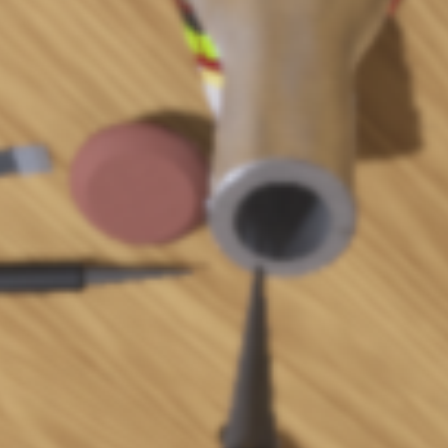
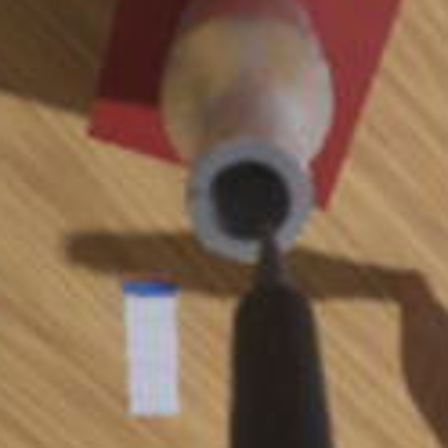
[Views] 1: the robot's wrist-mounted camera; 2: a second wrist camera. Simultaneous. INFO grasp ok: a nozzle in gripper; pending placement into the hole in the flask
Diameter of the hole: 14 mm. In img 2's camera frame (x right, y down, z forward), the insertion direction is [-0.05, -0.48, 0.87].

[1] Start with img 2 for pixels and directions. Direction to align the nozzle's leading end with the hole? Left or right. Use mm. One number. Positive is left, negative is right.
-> 2.8
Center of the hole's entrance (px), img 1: (282,222)
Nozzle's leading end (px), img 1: (259,269)
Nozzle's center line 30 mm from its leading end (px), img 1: (251,435)
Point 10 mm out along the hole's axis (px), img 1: (280,269)
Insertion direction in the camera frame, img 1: [0.05, -0.77, 0.64]
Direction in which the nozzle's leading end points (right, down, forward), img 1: [0.05, -0.77, 0.64]
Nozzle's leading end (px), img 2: (268,227)
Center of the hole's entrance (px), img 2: (248,202)
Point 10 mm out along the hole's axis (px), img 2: (249,221)
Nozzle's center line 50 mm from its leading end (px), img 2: (276,372)
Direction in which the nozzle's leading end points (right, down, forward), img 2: [-0.04, -0.48, 0.87]
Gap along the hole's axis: 10.7 mm
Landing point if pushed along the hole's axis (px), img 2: (266,205)
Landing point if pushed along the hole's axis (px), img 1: (261,218)

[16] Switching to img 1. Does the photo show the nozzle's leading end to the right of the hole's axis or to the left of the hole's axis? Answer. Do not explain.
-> Left

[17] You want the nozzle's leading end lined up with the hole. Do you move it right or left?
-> Right
